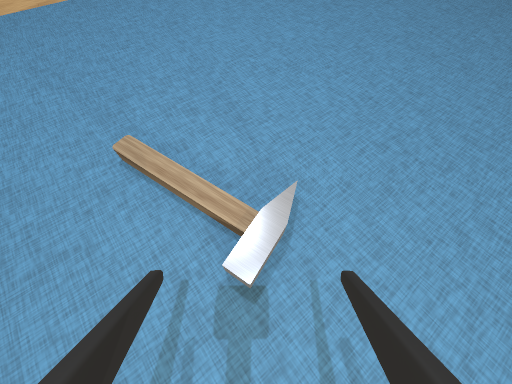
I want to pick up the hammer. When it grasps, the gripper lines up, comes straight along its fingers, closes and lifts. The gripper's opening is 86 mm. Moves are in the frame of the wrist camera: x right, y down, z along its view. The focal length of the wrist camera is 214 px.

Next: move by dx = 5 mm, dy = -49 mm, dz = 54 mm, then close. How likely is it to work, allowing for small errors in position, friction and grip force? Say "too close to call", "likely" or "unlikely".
unlikely
